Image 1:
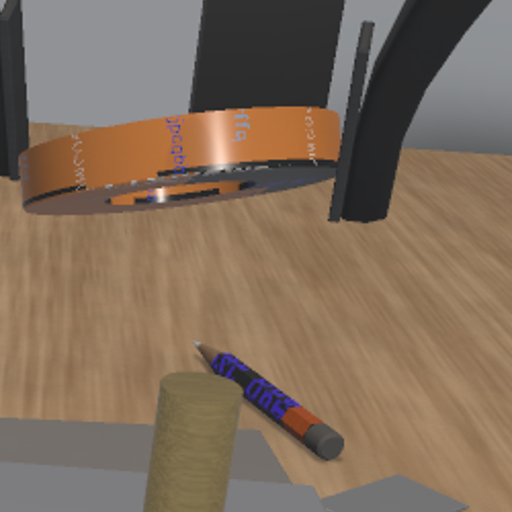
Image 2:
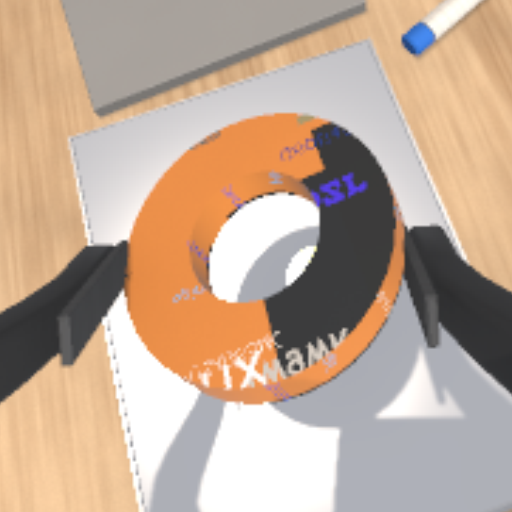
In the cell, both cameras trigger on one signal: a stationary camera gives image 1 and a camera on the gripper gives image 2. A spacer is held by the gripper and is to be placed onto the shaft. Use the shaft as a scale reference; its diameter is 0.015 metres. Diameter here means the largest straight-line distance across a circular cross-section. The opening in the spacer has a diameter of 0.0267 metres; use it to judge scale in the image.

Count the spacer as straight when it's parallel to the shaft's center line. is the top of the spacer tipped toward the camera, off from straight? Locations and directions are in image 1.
no

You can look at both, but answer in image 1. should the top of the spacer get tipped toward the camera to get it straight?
yes

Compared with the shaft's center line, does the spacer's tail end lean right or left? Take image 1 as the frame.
left

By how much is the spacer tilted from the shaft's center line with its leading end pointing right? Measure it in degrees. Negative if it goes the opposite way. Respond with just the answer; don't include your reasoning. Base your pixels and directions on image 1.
13

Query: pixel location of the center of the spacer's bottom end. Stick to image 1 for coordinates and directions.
(179, 193)

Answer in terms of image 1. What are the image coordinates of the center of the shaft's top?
(201, 386)

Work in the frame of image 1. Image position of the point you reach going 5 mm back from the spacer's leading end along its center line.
(177, 165)

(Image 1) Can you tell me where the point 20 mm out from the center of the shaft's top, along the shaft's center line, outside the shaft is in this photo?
(216, 282)

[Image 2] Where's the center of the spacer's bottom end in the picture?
(270, 254)

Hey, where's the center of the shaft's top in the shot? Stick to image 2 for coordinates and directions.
(317, 277)

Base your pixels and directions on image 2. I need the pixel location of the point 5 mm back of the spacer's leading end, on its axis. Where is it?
(261, 243)

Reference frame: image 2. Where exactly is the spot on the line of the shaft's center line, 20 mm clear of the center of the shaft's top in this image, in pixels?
(315, 264)

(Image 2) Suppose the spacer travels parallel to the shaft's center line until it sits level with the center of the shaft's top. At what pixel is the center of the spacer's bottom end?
(282, 278)

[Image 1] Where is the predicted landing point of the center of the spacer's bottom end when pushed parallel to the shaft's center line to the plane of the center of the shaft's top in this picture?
(155, 377)
